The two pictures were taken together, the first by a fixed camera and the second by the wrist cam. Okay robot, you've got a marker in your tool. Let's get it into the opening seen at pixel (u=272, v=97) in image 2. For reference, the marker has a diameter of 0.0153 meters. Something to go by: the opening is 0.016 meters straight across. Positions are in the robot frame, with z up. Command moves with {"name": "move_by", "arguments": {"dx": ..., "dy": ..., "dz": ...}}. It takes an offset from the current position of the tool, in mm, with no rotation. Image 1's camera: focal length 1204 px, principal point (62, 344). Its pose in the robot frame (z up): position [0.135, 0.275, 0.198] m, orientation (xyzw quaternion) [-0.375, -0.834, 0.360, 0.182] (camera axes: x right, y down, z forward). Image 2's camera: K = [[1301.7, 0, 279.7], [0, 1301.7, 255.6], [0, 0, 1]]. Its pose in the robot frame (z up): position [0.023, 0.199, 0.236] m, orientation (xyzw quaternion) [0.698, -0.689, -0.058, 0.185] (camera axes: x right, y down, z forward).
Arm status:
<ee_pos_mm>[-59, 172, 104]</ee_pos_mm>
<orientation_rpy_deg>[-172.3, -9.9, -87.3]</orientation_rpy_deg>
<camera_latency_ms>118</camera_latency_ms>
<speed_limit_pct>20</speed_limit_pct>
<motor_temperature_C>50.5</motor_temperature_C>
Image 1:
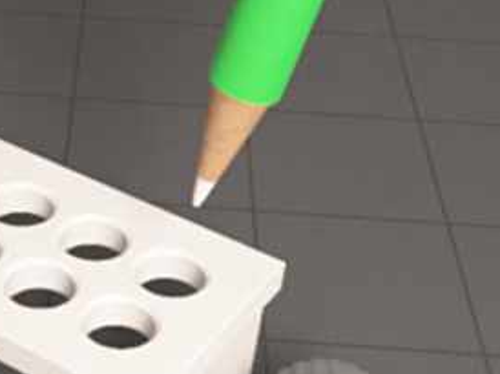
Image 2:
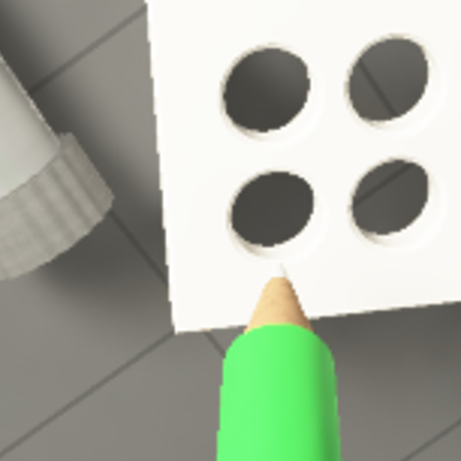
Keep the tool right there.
{"name": "move_by", "arguments": {"dx": 0, "dy": 0, "dz": 0}}
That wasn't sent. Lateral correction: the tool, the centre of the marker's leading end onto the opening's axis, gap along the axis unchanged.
{"name": "move_by", "arguments": {"dx": 23, "dy": -1, "dz": 0}}
